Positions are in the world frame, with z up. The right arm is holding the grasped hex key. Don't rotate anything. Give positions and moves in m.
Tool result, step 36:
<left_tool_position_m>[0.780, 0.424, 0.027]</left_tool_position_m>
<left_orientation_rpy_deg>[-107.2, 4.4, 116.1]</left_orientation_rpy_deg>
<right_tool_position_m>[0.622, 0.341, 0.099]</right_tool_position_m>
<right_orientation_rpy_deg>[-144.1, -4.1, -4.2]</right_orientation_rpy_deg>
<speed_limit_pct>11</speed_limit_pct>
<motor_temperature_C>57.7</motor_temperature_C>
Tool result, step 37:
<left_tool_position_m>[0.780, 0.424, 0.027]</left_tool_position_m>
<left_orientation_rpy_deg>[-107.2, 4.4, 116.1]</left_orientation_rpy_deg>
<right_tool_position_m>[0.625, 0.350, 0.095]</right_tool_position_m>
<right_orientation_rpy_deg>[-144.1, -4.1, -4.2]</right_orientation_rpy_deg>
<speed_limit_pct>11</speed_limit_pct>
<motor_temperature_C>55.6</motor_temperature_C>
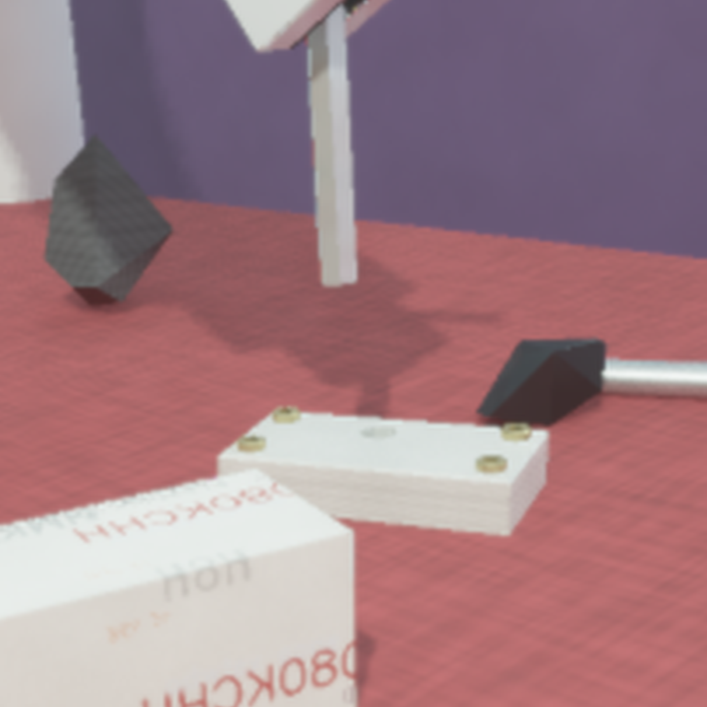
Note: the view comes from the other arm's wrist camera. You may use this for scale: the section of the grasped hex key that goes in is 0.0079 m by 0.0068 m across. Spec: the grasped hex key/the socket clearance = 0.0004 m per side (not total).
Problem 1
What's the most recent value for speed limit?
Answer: 11%
